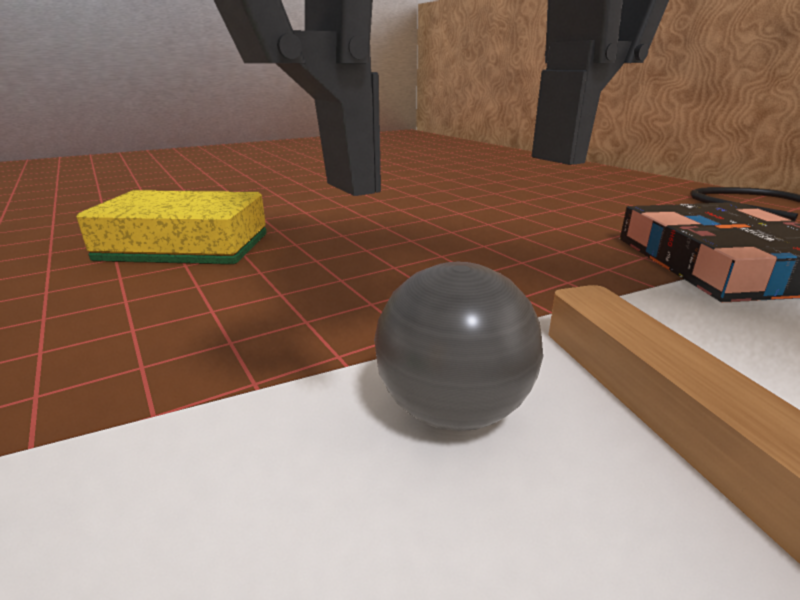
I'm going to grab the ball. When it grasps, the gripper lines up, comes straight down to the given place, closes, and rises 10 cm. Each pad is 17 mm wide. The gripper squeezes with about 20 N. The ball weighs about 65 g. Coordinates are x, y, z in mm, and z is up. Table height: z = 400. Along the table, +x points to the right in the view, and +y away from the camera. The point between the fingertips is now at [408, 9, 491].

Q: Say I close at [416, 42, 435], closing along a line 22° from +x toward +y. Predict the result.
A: A finger hits the ball on the way in.
